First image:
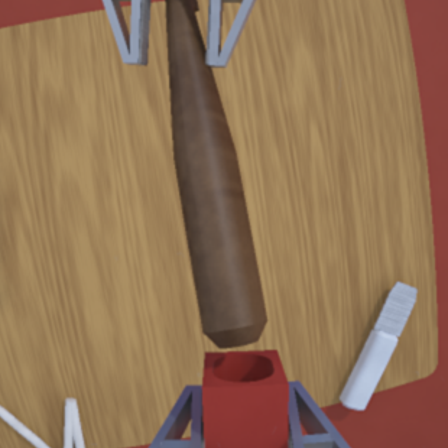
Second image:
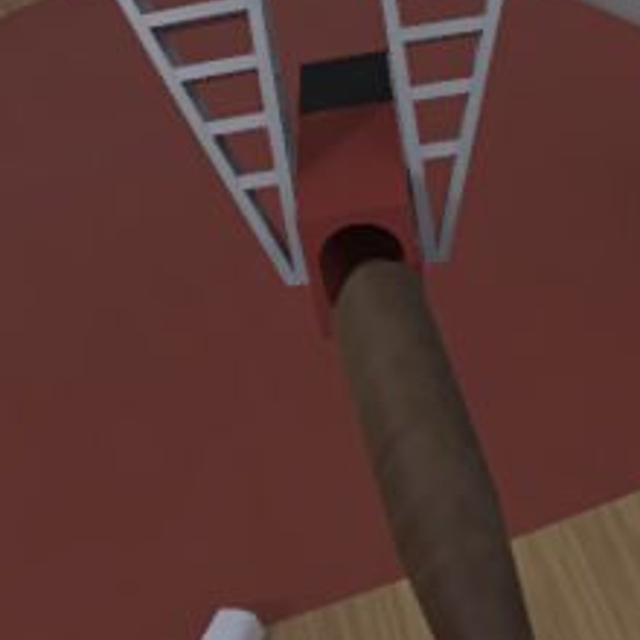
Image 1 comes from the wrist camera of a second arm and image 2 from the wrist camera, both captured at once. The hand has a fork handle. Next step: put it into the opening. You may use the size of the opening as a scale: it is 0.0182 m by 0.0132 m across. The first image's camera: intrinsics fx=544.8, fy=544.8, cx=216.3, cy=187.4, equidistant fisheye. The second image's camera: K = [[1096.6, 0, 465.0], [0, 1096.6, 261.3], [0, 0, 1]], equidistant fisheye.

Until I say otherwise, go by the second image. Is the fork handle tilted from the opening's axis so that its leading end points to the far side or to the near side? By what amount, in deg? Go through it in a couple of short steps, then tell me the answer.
If it were straight, the fork handle would be seen about 35° from end-on
It's seen about 48° from end-on
Its tail end leans 48 - 35 = 13° to the far side, so its leading end points to the near side
=> near side, 13 degrees
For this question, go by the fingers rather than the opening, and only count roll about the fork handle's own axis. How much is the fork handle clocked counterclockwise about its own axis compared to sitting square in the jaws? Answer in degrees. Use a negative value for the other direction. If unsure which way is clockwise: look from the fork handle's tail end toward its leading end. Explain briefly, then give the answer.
Across its leading end, its midline runs from (347, 282) to (391, 284)
Square in the fingers, that would run from (346, 289) to (392, 277)
So it's rolled about 25° clockwise
=> -25
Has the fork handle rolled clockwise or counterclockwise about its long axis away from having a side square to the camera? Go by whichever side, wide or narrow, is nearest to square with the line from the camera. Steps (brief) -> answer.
Across its leading end, its midline runs from (347, 282) to (391, 284)
Square to the camera, that would run from (346, 290) to (392, 276)
So it's rolled about 30° clockwise
=> clockwise
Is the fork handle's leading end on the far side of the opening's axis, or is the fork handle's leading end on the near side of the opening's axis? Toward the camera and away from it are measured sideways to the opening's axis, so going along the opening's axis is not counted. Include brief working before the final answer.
The second image: leading end at (369, 283), opening at (364, 273)
The first image: leading end at (239, 344), opening at (243, 367)
Let g be the gap along the axis, d the offset away from the second image's camera, and s the offset to the right in the second image
s ≈ 0.6 mm
In the second image it looks 1.5 mm out along the axis: 0.56 g + 0.83 d = 1.5
In the first image it looks 4.8 mm out along the axis: 0.94 g + 0.35 d + 0.02 s = 4.8
Solving: g = 5.9 mm, d = -2.2 mm
=> near side
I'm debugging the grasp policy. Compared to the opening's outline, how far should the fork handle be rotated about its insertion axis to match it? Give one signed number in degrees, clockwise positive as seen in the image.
-26°
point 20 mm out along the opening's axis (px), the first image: (240, 278)
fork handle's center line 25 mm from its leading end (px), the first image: (218, 230)
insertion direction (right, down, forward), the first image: [0.03, 1.00, 0.03]
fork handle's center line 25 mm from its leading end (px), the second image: (411, 416)
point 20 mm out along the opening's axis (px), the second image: (371, 354)
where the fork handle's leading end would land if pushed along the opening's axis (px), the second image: (367, 261)
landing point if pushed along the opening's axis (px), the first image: (239, 370)
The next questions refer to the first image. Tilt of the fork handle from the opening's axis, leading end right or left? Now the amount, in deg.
right, 9 degrees
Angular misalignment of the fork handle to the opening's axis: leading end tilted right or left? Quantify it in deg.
right, 9 degrees
